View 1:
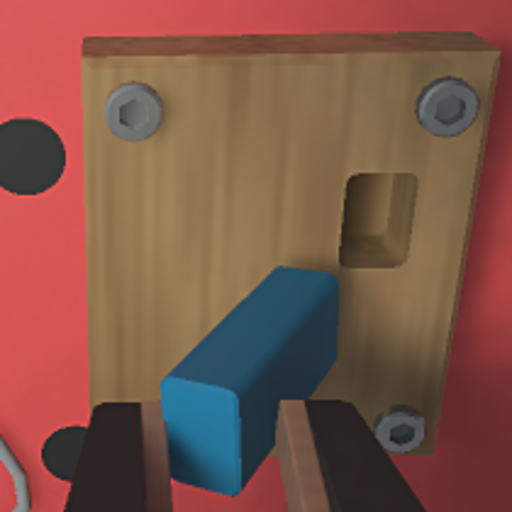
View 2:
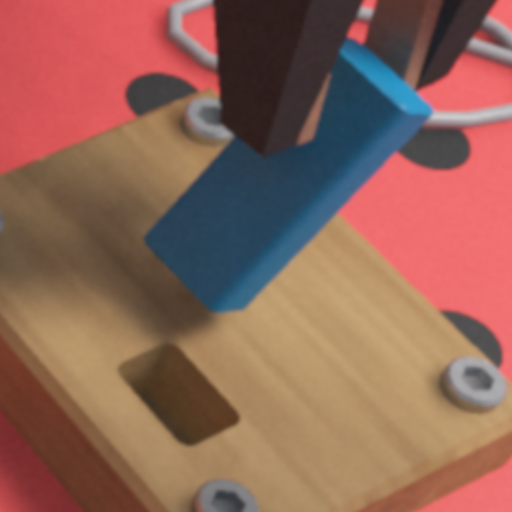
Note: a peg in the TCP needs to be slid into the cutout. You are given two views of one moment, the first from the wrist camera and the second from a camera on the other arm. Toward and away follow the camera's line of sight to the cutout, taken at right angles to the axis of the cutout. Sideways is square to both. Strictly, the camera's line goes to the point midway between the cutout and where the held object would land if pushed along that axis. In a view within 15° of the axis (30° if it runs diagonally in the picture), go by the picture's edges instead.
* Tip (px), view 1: (305, 314)
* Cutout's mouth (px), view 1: (377, 221)
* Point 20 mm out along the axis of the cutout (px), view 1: (432, 305)
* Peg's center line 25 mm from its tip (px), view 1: (212, 423)
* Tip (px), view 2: (191, 275)
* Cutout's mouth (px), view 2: (178, 393)
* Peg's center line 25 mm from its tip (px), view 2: (360, 94)
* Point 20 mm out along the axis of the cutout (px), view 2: (240, 270)
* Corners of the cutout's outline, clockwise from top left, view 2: (111, 367), (172, 339), (246, 420), (184, 450)
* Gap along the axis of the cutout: 4.3 mm
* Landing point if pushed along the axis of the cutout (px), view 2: (179, 300)
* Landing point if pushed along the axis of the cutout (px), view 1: (298, 297)

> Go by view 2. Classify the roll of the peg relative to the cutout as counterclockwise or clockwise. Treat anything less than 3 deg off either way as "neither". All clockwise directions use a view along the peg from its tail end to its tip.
Counterclockwise

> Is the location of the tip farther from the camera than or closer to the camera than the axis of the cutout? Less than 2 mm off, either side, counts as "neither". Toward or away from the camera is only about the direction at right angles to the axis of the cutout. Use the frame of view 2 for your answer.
Farther

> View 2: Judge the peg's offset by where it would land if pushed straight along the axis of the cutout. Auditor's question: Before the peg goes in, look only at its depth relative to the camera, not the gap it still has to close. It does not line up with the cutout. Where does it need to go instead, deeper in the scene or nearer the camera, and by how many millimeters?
Nearer the camera, 11.9 mm

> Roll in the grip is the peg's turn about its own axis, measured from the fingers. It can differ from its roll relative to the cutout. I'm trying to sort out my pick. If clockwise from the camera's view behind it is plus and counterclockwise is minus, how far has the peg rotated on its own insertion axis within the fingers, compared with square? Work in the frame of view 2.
-4°

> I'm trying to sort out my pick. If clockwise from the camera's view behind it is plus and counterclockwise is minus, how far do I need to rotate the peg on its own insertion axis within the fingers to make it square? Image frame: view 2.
4°

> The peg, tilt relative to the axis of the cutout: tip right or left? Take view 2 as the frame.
Left

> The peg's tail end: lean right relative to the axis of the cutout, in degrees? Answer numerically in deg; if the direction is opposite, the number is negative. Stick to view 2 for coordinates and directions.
+16

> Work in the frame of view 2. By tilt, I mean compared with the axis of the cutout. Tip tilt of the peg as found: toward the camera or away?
As found, the tip is tilted 27° toward the camera.

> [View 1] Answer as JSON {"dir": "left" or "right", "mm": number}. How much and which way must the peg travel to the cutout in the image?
{"dir": "right", "mm": 11.7}

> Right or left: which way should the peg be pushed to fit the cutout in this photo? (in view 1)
It should be pushed to the right.

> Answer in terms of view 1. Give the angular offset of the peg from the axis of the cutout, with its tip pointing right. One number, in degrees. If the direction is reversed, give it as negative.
+26

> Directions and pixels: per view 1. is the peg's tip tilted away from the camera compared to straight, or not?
yes

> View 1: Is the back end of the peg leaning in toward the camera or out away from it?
toward
